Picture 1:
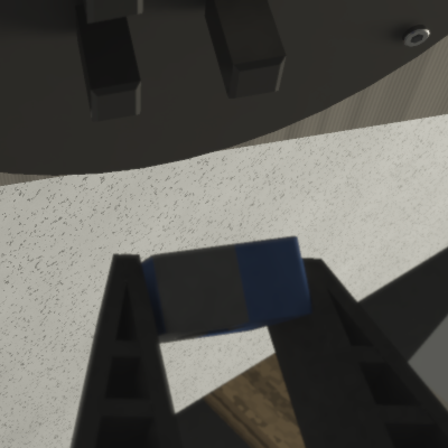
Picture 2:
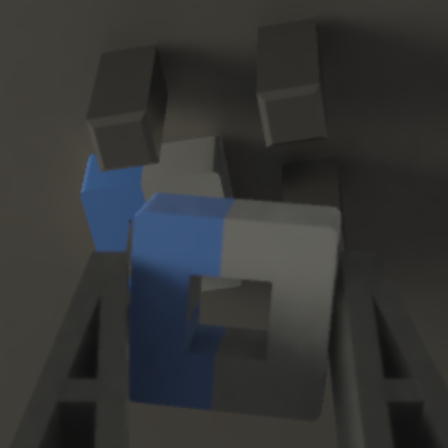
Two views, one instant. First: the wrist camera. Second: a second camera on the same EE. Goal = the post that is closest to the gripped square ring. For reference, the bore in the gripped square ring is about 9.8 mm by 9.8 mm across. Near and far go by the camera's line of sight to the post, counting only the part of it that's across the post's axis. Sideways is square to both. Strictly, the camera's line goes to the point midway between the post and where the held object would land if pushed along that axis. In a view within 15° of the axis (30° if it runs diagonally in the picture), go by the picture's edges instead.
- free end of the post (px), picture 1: [116, 106]
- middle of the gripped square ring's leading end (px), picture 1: [198, 259]
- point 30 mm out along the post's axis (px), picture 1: [142, 234]
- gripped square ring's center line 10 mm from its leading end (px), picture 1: [209, 317]
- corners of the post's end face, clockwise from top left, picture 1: [97, 96], [136, 89], [135, 115], [98, 121]
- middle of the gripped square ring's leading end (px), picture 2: [239, 290]
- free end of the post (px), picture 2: [292, 119]
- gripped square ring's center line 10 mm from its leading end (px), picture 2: [230, 312]
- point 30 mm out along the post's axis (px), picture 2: [296, 230]
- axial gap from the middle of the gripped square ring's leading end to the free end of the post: 38.3 mm
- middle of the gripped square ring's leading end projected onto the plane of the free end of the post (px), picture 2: [244, 141]
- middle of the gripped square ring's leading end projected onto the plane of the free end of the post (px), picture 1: [158, 90]

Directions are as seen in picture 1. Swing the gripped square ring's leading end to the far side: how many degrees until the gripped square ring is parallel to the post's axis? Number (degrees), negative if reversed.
22.0

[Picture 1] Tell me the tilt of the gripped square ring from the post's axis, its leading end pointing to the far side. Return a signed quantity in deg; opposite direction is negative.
-22.0

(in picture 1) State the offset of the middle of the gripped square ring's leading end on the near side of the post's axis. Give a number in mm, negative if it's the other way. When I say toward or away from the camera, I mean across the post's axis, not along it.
1.3

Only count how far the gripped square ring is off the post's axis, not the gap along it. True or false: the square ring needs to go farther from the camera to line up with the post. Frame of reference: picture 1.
True

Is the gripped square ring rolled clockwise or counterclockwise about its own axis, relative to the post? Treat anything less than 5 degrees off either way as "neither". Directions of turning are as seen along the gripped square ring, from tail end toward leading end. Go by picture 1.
clockwise

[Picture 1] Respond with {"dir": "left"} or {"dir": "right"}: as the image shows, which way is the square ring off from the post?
{"dir": "right"}

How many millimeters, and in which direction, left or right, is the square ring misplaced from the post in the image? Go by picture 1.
8.1 mm, right

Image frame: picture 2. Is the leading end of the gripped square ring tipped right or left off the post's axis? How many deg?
right, 4.8 degrees
